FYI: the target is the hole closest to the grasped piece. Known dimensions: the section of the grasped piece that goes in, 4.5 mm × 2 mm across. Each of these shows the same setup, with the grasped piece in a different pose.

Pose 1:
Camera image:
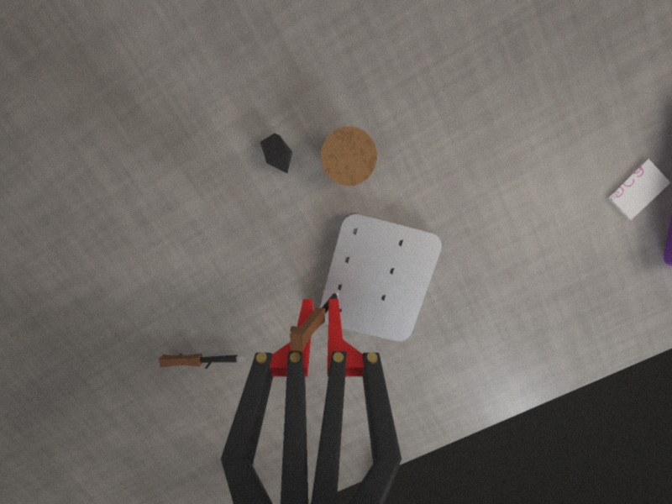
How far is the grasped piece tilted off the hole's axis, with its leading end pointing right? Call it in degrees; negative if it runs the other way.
16

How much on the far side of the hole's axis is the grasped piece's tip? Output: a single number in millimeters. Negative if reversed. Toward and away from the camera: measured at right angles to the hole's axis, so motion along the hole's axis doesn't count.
2.1
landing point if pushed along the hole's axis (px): (337, 290)
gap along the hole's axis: 8.6 mm

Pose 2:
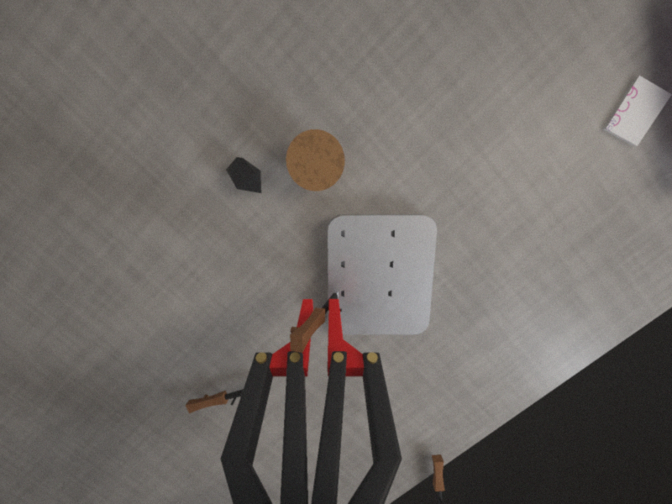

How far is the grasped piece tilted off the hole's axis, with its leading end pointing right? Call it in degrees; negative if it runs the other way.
16

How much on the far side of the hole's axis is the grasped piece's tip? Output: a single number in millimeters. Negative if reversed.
-0.2
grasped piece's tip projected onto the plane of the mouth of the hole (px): (337, 293)
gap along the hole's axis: 1.1 mm

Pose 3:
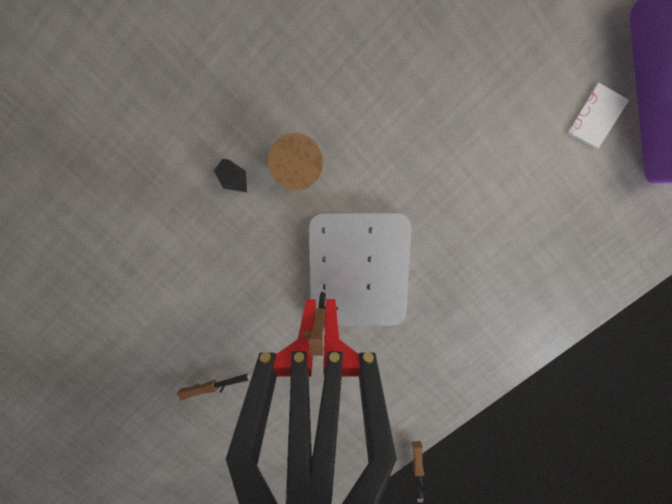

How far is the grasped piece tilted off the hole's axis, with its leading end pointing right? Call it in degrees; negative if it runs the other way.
0

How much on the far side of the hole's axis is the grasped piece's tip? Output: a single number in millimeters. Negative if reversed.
0.0
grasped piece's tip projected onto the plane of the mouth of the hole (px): (324, 286)
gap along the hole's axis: 11.1 mm

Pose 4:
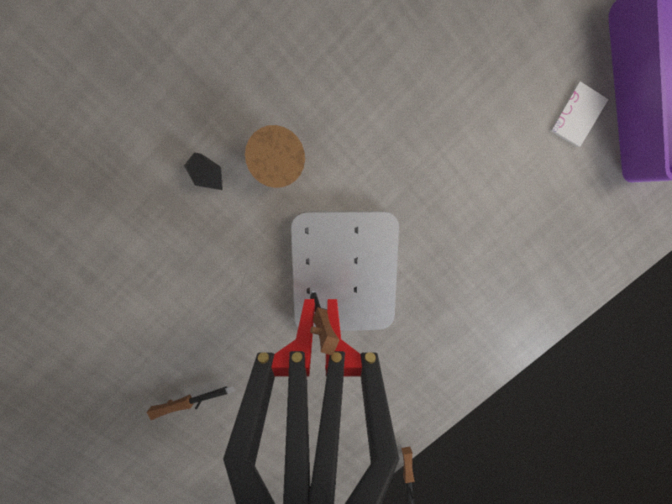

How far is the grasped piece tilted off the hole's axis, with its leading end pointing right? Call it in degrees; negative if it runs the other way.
-8

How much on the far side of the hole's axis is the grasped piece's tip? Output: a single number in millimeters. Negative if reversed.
1.1
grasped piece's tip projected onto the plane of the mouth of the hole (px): (312, 292)
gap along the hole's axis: 0.9 mm

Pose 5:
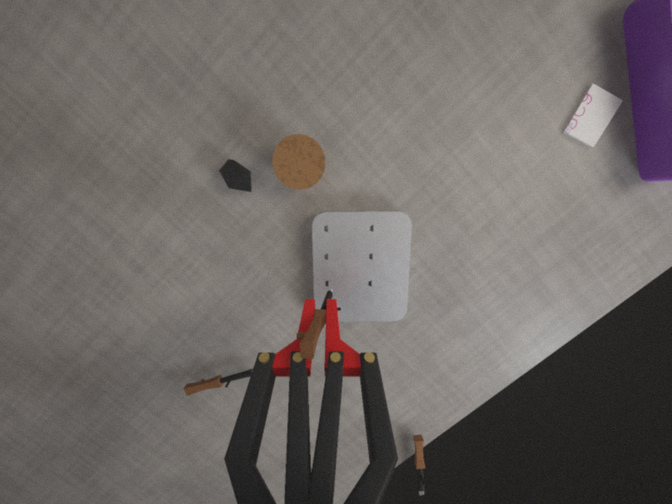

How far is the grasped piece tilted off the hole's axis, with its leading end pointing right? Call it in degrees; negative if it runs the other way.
8

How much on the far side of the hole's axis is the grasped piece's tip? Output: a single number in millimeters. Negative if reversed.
-0.9
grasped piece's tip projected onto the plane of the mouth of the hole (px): (331, 282)
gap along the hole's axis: 16.3 mm

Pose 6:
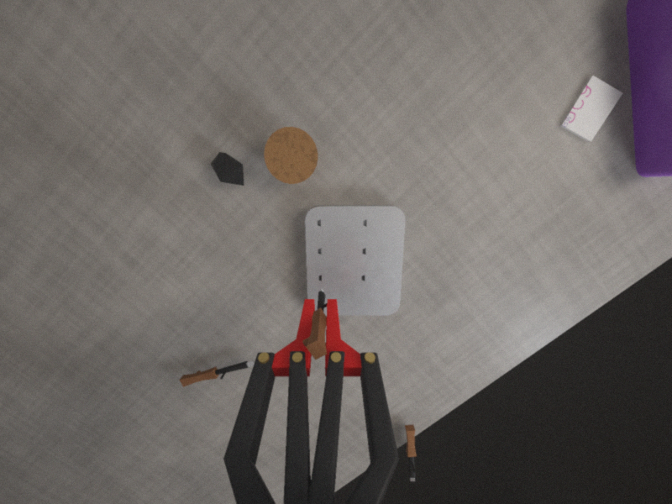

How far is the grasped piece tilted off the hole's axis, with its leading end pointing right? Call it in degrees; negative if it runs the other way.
-1

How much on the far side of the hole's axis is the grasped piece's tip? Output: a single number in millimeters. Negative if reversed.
2.5
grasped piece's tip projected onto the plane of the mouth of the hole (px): (323, 281)
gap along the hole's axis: 17.5 mm

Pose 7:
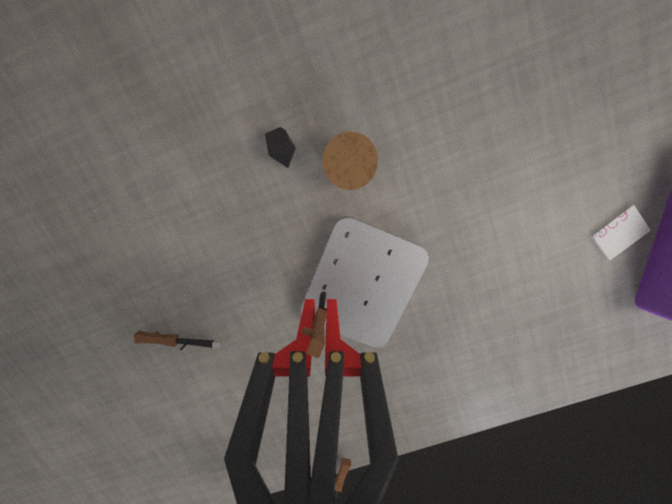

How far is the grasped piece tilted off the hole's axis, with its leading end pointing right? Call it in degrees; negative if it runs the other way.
0

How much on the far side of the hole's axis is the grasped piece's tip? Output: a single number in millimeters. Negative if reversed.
0.0
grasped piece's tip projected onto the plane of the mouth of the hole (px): (324, 287)
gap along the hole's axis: 9.5 mm

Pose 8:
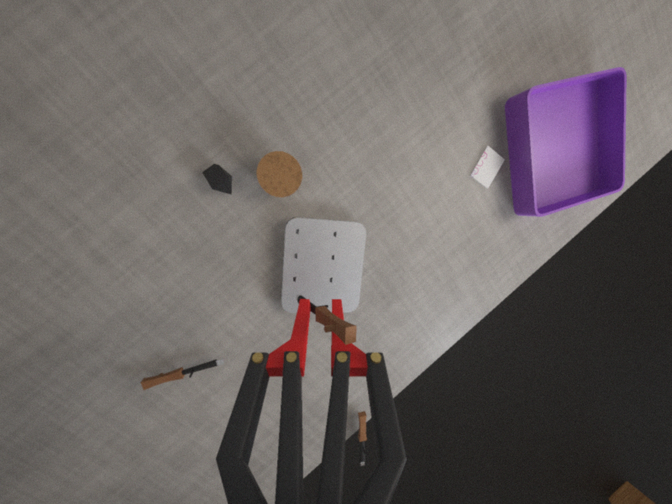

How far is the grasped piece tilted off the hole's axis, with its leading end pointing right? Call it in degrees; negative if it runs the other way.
-19

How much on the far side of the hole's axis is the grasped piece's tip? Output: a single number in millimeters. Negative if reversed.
-2.5
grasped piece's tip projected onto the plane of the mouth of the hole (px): (293, 276)

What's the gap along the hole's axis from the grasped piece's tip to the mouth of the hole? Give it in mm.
Hard to tell from this far: probably 32 to 55 mm. A closer look would help.
